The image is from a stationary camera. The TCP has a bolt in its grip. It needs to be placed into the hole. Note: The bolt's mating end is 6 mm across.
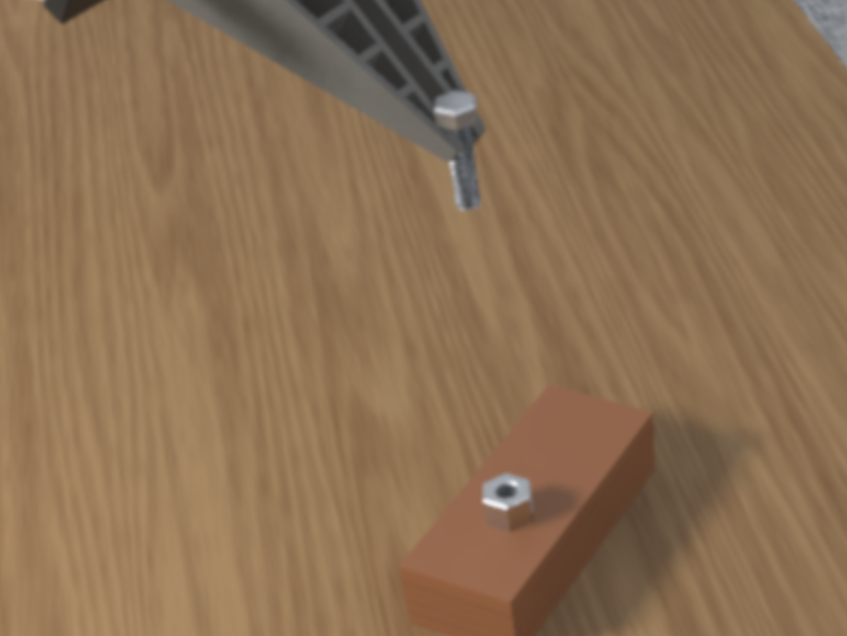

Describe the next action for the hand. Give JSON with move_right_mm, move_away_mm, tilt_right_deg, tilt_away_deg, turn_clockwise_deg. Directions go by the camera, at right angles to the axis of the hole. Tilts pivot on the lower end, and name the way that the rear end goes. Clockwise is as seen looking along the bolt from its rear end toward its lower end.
{"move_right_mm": 0.0, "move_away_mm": 0.0, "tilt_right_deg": 0, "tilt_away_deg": 0, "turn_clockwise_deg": 0}
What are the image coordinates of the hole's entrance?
(506, 489)
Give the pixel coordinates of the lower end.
(468, 204)
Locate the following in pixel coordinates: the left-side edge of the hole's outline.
(494, 491)
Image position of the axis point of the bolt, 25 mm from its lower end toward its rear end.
(455, 105)
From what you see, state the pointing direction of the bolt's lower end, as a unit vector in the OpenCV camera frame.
[0.07, 0.66, 0.75]
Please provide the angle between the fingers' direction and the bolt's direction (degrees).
52.7°
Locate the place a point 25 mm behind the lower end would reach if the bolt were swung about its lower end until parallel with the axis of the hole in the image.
(455, 105)
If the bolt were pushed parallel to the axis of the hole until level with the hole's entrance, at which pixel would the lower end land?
(506, 489)
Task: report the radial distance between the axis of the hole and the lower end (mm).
0.0 mm
